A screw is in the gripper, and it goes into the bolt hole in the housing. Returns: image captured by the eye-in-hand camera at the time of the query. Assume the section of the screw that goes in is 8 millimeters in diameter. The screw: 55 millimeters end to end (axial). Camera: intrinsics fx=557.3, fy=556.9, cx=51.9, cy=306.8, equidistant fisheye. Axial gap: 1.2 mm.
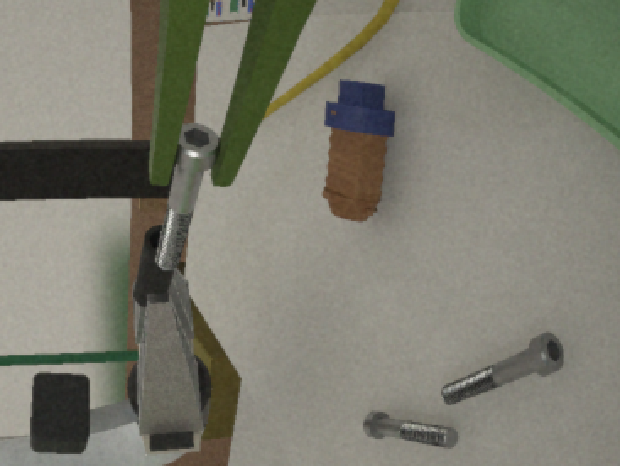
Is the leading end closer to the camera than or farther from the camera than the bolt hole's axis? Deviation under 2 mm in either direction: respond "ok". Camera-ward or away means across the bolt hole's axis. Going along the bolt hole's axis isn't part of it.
closer
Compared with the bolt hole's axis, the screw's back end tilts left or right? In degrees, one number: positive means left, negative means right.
+1
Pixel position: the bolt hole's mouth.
(163, 240)
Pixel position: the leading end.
(167, 260)
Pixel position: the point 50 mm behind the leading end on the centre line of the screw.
(193, 152)
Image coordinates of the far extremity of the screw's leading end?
(169, 251)
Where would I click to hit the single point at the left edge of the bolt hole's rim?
(150, 237)
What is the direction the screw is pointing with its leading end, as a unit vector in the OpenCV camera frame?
[0.03, 0.48, 0.87]
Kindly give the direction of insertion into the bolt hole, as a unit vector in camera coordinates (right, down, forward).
[0.03, 0.46, 0.89]
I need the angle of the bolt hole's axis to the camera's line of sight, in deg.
36°
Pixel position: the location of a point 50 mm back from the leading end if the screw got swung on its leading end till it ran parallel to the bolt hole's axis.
(194, 156)
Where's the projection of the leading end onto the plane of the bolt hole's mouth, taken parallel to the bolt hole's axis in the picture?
(166, 262)
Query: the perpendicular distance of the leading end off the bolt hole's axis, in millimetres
8.9 mm
